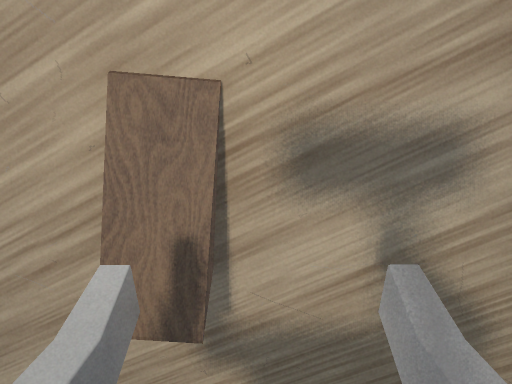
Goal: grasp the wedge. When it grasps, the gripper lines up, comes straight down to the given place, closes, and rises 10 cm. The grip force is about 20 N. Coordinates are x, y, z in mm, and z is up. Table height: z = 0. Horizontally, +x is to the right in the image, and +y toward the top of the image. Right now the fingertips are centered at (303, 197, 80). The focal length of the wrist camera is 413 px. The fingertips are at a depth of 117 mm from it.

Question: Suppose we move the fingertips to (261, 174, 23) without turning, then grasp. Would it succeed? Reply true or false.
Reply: true
